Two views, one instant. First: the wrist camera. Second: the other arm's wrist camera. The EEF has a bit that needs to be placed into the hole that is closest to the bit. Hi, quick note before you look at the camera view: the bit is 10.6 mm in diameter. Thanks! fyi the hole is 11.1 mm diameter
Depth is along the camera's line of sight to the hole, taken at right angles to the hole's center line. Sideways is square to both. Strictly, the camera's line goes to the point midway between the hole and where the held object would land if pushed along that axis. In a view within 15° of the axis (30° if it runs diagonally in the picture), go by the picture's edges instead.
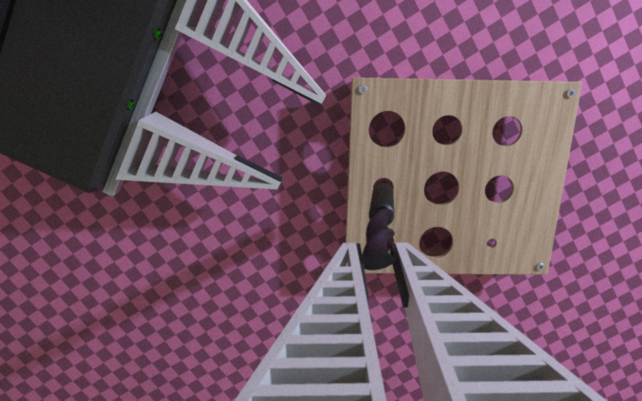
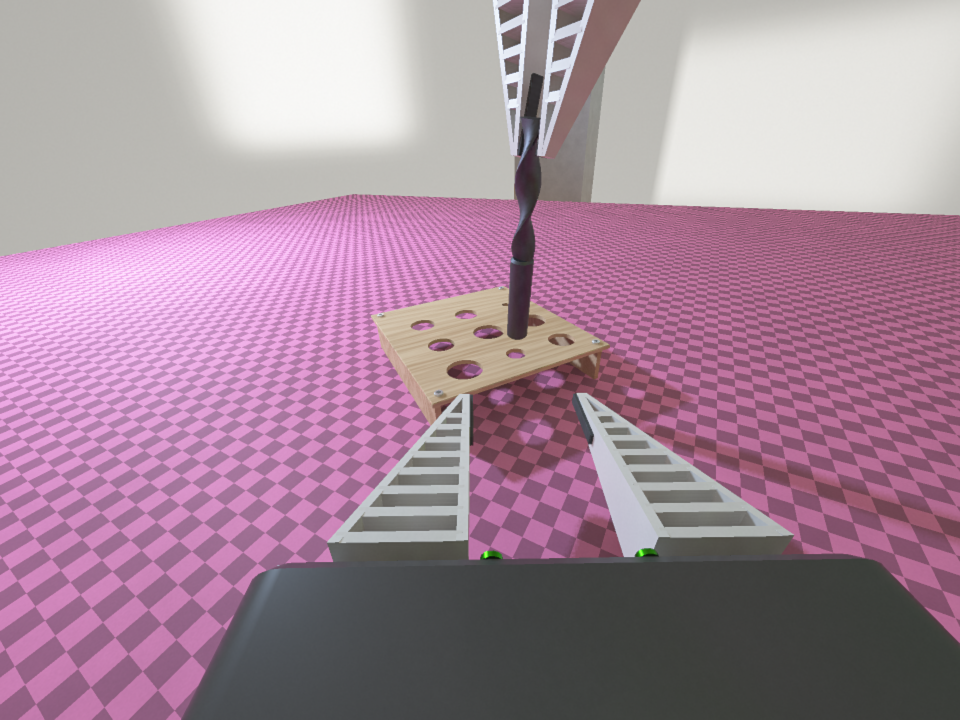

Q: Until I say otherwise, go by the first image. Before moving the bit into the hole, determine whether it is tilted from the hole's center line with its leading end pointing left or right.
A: Right
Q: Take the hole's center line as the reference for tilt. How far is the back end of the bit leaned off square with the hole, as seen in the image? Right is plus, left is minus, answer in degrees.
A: -7°
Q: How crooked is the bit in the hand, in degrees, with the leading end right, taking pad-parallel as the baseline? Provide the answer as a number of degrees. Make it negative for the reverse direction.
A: 9
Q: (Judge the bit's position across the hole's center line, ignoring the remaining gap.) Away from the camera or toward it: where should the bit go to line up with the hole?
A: Away from it
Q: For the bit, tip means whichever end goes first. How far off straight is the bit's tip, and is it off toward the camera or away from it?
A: 7°, away from the camera
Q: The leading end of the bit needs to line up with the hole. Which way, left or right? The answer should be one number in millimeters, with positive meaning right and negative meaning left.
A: 1.4
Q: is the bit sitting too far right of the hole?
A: no
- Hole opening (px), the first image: (383, 187)
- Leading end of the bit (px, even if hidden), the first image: (382, 192)
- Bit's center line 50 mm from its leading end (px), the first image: (381, 220)
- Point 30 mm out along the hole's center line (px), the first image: (393, 205)
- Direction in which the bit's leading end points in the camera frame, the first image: [0.14, -0.24, 0.96]
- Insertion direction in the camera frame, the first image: [-0.02, -0.30, 0.95]
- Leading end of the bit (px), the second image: (516, 335)
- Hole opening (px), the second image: (515, 353)
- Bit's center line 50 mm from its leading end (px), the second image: (523, 242)
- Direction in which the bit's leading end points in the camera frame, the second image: [0.01, 0.76, 0.65]
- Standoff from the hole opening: 12.4 mm
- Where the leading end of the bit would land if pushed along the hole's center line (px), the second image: (516, 355)
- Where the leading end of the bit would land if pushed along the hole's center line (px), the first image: (379, 186)
